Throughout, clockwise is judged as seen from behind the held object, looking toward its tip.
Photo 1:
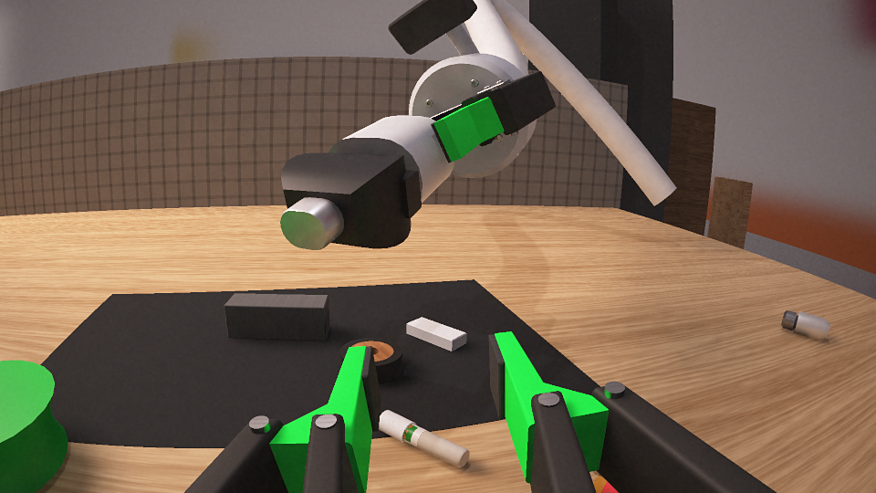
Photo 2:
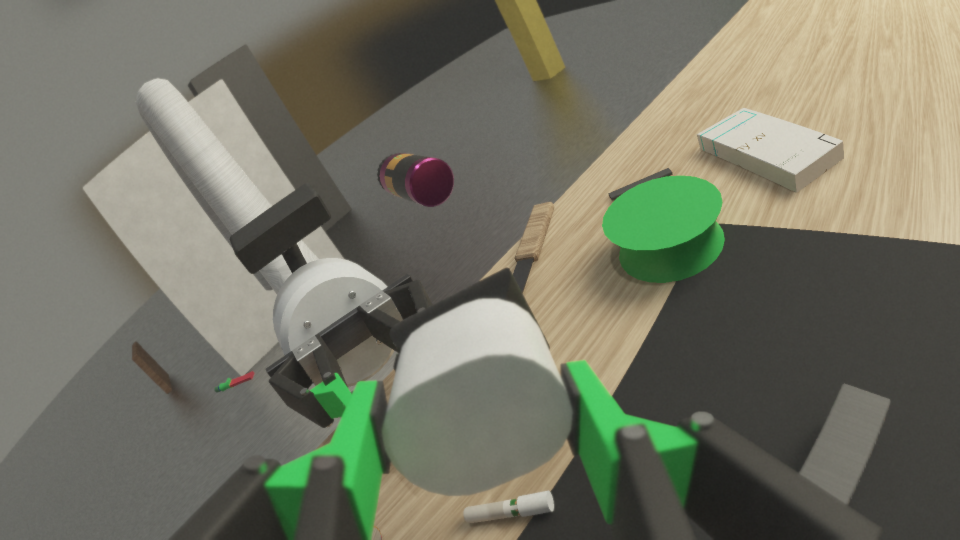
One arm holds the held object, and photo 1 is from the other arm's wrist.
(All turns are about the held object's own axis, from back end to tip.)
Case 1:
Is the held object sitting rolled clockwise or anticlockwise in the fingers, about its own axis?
anticlockwise
